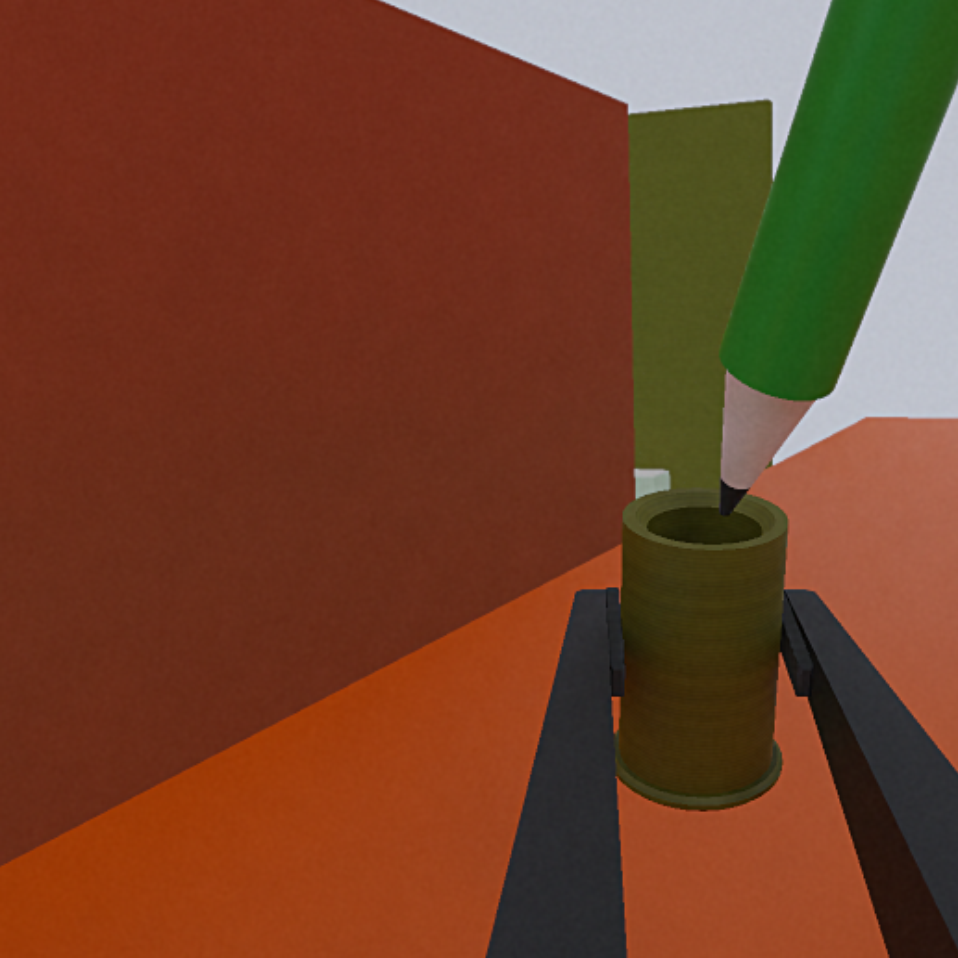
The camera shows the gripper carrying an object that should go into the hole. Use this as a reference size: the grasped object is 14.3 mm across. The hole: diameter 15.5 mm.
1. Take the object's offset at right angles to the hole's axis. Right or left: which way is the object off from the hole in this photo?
It's off to the right.
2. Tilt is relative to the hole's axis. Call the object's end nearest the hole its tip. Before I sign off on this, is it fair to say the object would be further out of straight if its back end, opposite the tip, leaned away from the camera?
No
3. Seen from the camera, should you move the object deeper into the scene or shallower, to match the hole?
Deeper
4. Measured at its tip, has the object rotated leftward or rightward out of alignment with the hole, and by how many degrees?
Leftward, 14°
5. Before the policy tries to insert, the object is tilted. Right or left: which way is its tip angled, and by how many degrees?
Left, 14 degrees
